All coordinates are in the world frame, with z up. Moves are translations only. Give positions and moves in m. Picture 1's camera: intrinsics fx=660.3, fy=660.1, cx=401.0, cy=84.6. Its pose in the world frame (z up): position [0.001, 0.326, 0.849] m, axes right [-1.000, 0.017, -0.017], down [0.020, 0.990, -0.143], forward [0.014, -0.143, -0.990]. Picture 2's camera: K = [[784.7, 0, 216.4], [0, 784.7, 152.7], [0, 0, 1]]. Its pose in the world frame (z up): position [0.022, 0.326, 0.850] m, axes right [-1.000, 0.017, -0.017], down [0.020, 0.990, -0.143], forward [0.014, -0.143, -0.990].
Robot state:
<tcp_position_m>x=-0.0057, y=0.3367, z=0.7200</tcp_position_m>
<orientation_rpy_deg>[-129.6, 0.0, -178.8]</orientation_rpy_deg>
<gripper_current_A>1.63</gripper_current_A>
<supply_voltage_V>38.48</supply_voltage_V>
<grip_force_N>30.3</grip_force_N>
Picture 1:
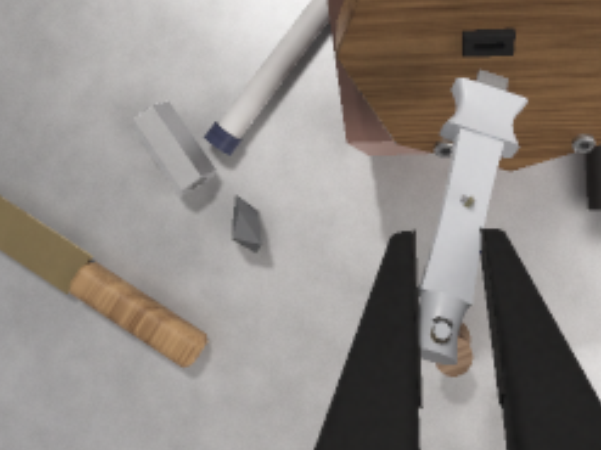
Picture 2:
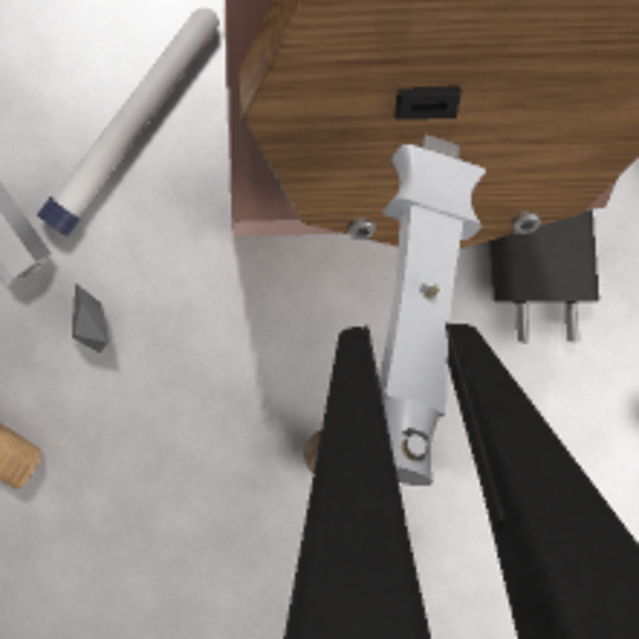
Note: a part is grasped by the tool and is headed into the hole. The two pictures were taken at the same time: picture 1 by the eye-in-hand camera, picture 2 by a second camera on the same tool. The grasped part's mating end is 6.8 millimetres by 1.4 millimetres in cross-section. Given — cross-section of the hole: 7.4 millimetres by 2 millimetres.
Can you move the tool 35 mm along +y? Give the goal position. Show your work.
Now at x=-0.0057, y=0.3367, z=0.7200
Move by x=0.0000, y=0.0350, z=0.0000
x: -0.0057 + 0.0000 = -0.0057
y: 0.3367 + 0.0350 = 0.3717
z: 0.7200 + 0.0000 = 0.7200
Answer: x=-0.0057, y=0.3717, z=0.7200
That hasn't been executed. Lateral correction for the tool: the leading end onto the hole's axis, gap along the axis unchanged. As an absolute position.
x=-0.0063, y=0.3375, z=0.7190
